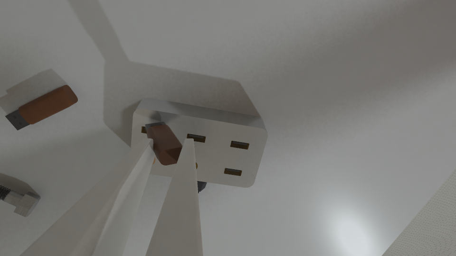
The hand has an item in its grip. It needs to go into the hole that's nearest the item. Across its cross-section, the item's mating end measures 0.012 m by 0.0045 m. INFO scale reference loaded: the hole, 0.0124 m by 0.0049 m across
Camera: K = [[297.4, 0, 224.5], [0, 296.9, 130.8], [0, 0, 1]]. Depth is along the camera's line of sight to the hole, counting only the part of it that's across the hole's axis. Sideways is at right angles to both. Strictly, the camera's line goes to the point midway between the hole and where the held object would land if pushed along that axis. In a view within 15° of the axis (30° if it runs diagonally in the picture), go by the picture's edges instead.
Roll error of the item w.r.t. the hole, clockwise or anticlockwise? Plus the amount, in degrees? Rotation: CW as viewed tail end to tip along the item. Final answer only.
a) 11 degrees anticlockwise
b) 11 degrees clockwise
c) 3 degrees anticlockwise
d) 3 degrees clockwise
a

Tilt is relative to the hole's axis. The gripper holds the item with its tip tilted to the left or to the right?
The tip is tilted to the left.

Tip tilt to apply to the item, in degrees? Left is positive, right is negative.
-16°

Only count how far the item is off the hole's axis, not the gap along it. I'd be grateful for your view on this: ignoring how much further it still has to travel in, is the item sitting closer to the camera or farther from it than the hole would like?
closer

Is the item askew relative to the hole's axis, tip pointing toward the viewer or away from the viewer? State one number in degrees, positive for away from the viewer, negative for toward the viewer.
+15

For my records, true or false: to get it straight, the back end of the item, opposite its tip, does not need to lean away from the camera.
False

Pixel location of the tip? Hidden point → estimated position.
(155, 126)

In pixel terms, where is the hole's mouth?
(151, 131)

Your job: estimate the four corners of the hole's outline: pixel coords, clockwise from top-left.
(141, 126), (160, 129), (160, 135), (141, 132)

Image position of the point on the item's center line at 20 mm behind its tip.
(161, 136)

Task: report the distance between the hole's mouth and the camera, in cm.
20.0 cm

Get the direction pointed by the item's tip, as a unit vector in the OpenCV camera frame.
[-0.38, -0.33, 0.86]

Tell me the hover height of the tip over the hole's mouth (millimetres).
4

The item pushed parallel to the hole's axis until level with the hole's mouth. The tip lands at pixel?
(156, 123)

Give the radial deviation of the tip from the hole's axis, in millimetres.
7
